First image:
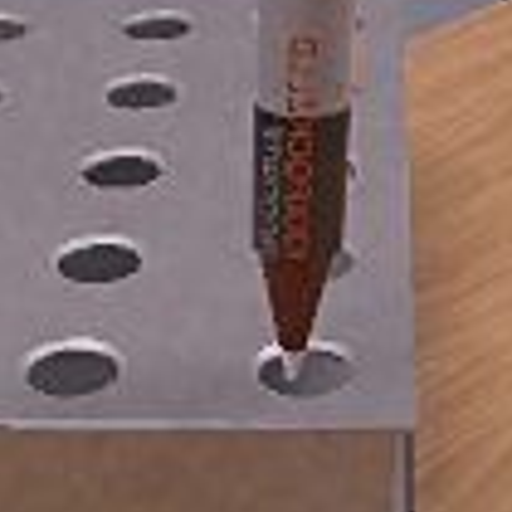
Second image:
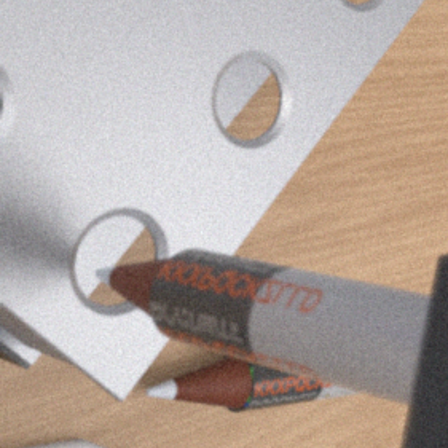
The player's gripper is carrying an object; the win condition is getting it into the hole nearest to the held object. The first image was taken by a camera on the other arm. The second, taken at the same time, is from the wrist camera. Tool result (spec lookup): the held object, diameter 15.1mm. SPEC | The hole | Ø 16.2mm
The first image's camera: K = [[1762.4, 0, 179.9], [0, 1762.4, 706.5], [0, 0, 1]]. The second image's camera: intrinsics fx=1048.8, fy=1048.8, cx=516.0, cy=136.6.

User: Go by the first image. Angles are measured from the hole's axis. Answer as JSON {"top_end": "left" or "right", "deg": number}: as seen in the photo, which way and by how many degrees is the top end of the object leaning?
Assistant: {"top_end": "right", "deg": 2}

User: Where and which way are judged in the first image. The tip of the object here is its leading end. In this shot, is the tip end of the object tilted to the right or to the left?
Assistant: It's tilted to the left.

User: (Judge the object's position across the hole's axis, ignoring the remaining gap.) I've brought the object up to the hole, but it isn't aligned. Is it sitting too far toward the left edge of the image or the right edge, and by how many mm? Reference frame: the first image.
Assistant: The left edge, 2 mm

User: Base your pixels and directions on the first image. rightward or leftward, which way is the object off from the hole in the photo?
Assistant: leftward

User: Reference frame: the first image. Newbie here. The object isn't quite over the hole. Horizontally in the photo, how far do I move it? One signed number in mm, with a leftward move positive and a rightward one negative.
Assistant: -2 mm

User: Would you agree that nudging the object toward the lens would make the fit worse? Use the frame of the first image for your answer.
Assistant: Yes

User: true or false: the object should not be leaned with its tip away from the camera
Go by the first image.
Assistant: false

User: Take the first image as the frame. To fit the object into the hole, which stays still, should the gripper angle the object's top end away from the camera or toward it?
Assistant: Angle the top end 3 degrees toward the camera.
